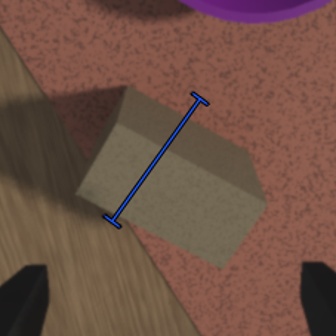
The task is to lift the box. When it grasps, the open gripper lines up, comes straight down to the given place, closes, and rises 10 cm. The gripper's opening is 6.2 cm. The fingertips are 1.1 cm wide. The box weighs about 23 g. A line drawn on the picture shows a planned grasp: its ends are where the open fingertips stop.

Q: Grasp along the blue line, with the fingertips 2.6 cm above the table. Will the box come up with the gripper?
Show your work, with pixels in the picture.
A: Open fingertips: (112, 221) and (200, 98)
Way in: clear.
The fingers overlap it by 2.5 cm from their tips.
Width at the pads: 3.1 cm
Once gripped, the pads press on it head-on.
Weight: about 23 g
Center of mass: (171, 170), 0.8 cm horizontally from the middle of where it's gripped
The pads can hold that.
Answer: Yes
